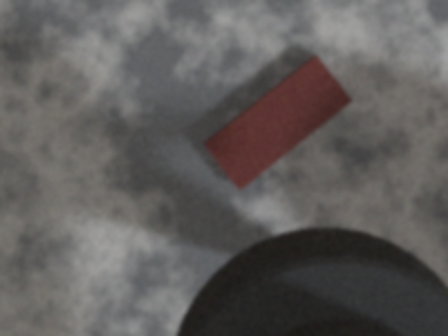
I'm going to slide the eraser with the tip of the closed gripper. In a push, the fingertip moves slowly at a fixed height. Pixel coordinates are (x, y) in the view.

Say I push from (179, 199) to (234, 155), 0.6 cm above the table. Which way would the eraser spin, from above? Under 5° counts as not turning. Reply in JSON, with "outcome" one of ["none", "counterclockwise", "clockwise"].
{"outcome": "none"}
